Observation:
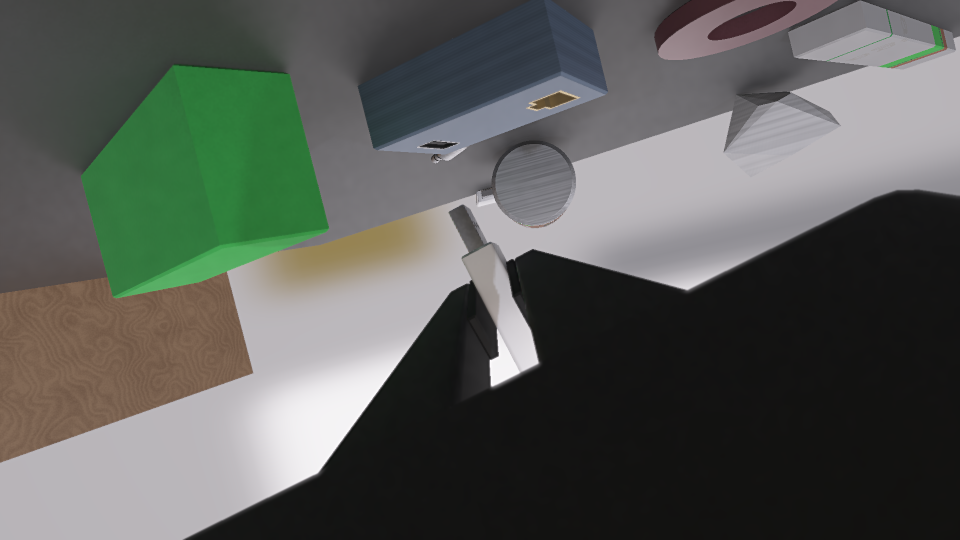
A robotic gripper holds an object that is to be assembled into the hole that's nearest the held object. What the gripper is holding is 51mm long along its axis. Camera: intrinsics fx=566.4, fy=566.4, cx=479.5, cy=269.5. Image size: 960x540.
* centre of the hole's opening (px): (438, 145)
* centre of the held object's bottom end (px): (459, 210)
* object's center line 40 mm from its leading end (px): (528, 344)
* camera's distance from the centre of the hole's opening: 15.5 cm
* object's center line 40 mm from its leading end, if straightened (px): (495, 355)
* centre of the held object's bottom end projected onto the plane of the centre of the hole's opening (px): (442, 143)
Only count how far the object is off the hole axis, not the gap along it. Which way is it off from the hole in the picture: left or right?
Right
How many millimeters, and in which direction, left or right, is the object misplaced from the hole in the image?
1 mm, right
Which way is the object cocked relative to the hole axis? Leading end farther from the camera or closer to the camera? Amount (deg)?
farther, 4°
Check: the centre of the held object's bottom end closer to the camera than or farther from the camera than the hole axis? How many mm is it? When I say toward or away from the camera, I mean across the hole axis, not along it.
closer, 1 mm
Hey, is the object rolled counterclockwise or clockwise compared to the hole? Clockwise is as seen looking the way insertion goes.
clockwise
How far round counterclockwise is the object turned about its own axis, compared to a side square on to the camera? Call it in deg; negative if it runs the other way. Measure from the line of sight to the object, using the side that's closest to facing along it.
6
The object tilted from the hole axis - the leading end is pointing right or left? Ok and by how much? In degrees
left, 13°
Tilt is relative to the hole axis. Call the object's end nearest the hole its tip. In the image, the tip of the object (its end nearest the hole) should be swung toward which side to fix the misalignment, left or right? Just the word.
right
